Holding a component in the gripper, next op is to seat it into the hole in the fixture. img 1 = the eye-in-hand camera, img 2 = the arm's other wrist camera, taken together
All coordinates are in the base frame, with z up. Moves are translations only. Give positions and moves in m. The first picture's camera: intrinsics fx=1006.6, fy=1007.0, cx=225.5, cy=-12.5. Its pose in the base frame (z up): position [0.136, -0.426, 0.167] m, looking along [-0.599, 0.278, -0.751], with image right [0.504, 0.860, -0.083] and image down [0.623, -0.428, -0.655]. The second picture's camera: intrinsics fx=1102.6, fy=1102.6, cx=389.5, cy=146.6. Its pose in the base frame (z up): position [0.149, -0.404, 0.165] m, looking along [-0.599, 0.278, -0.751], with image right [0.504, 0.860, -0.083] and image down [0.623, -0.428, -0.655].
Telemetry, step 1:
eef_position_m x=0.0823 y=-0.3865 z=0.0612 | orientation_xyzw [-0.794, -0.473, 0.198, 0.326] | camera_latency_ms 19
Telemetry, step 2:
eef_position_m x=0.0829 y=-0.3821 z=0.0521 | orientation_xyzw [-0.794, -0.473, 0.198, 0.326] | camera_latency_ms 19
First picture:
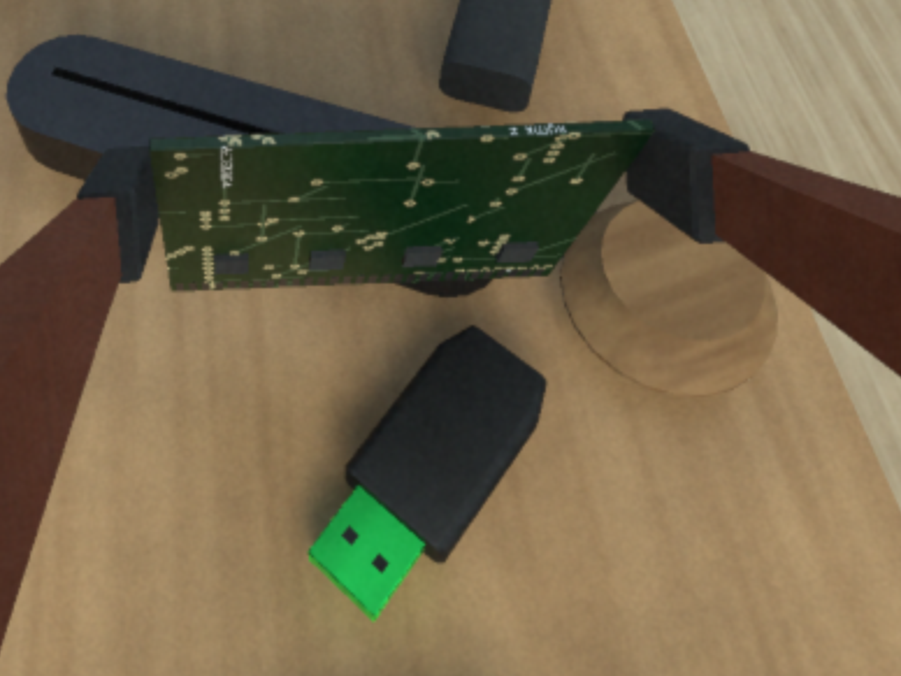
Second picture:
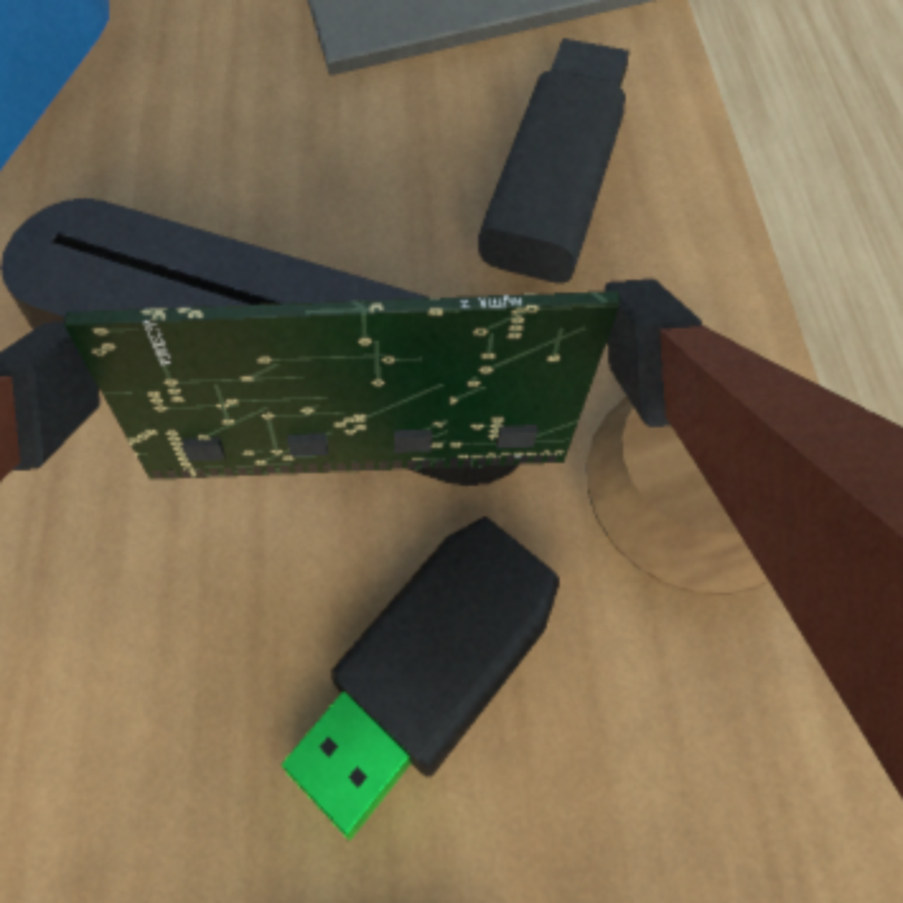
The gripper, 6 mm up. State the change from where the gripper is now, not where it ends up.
x=0.0000 y=0.0000 z=0.0060
